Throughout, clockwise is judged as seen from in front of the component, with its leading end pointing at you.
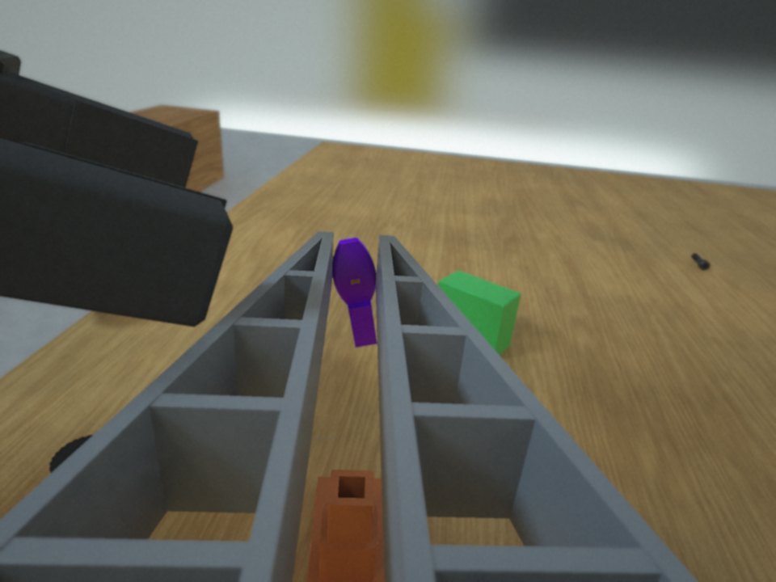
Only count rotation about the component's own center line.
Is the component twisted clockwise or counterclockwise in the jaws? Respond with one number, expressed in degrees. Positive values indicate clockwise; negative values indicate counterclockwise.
+9
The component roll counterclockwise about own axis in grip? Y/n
No
